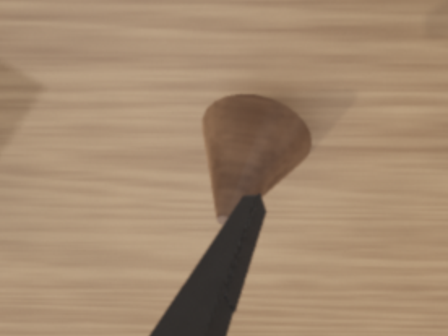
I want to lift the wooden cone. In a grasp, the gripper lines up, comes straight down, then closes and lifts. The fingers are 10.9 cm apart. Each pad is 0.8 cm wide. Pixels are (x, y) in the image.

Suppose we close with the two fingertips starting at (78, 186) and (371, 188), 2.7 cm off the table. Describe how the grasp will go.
It's held firmly, and lifts cleanly.
